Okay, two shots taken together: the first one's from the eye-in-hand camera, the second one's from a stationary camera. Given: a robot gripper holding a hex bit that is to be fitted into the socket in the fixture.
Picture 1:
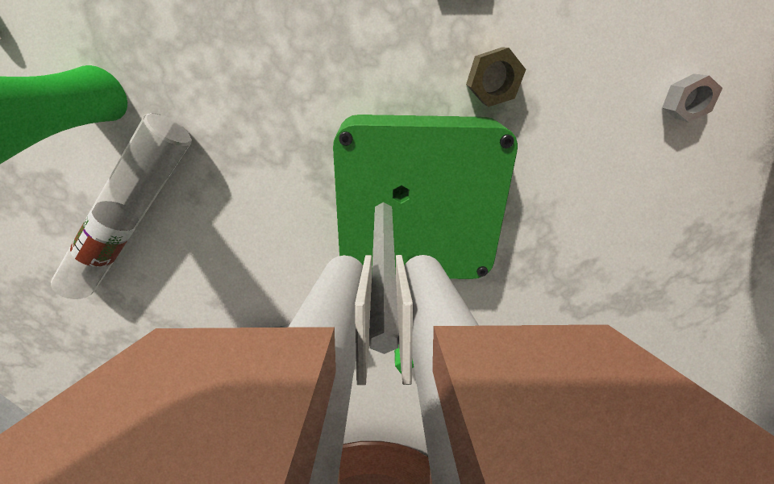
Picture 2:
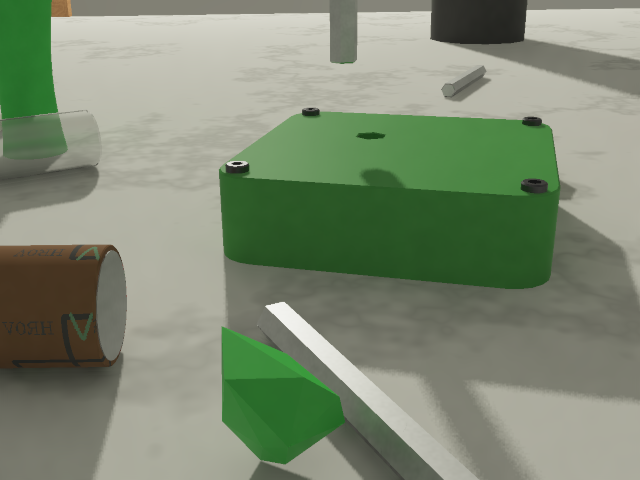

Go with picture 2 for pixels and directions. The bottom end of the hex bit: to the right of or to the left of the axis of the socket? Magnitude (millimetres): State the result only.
Left, 7 mm
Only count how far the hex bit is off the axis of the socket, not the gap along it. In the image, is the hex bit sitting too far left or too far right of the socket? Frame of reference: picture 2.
Left
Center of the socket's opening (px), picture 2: [370, 135]
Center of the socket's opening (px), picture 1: [401, 194]
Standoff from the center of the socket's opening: 19 mm
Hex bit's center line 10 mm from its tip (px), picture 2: [343, 22]
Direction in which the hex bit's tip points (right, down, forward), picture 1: [-0.02, -0.50, 0.86]
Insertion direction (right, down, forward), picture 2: [0.01, 0.93, 0.36]
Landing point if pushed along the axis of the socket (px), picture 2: [343, 133]
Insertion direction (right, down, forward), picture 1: [-0.02, -0.50, 0.86]
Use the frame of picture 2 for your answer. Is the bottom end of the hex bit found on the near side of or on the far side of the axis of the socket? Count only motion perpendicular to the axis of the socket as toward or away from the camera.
Far side
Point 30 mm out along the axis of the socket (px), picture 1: [404, 226]
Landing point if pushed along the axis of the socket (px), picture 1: [383, 191]
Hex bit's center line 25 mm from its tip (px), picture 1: [383, 243]
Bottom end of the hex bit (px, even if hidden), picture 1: [383, 210]
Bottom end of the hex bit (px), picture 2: [343, 62]
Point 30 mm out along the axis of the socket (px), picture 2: [372, 20]
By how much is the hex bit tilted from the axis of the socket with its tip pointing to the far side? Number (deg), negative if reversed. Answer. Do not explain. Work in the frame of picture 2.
0
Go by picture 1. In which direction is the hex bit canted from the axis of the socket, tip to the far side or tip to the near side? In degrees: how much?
0°
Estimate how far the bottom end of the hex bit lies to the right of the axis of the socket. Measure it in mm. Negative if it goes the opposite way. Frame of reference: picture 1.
-8
